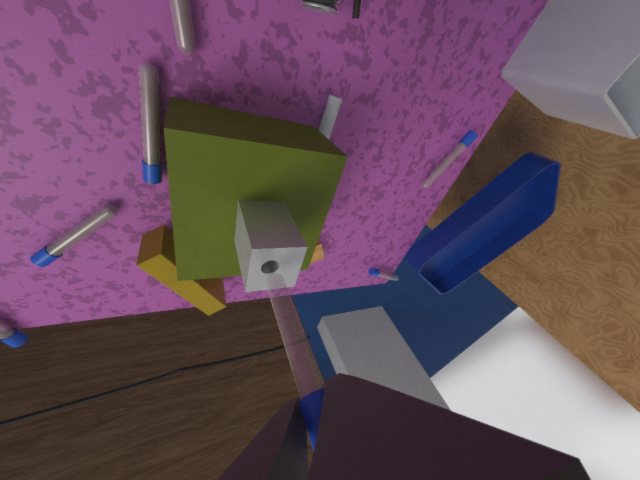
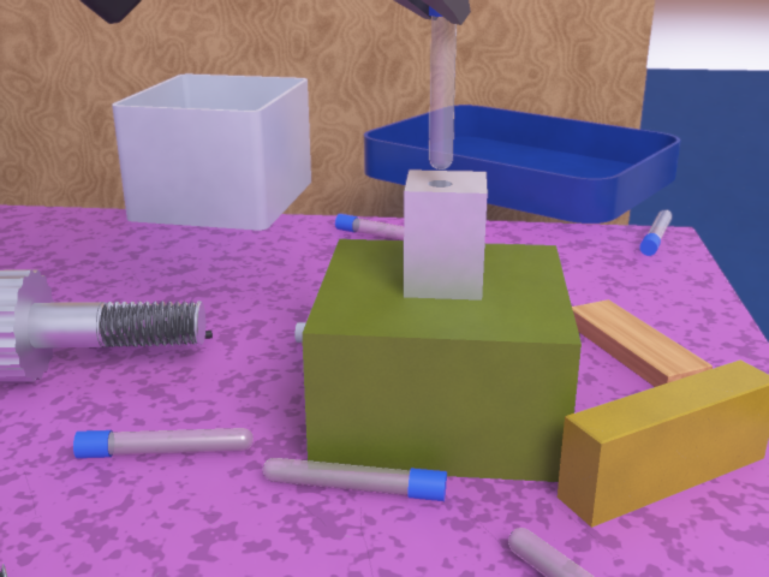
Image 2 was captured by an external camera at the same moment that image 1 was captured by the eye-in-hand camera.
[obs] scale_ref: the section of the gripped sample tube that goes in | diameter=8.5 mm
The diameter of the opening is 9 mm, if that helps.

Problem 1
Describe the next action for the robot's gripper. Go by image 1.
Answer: It's lined up and straight, so slide it straight in.
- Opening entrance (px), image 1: (270, 267)
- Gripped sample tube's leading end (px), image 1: (273, 275)
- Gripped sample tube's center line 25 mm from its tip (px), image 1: (288, 321)
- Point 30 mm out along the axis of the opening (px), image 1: (287, 320)
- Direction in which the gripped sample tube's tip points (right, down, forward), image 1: [-0.37, -0.64, 0.68]
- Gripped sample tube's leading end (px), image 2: (440, 168)
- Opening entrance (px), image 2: (440, 183)
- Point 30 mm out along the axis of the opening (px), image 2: (442, 100)
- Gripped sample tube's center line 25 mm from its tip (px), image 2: (442, 98)
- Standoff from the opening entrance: 0.55 cm
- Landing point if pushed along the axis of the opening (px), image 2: (440, 183)
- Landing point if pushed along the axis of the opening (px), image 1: (270, 267)
